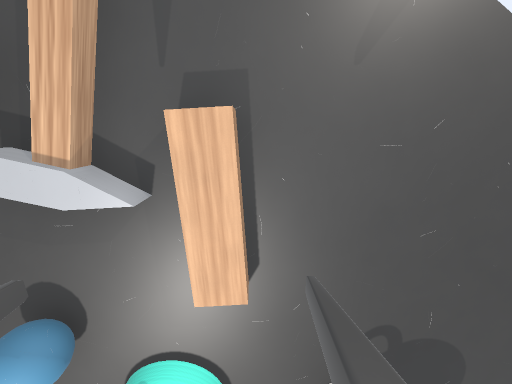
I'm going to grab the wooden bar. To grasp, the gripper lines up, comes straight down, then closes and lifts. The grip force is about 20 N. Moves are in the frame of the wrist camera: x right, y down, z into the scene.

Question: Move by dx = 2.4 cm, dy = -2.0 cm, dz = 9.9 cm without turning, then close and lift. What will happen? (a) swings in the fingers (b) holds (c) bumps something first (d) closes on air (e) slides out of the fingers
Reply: b

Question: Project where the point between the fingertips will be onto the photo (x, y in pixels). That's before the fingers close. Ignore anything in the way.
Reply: (242, 211)

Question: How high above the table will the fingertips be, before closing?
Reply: 0.4 cm
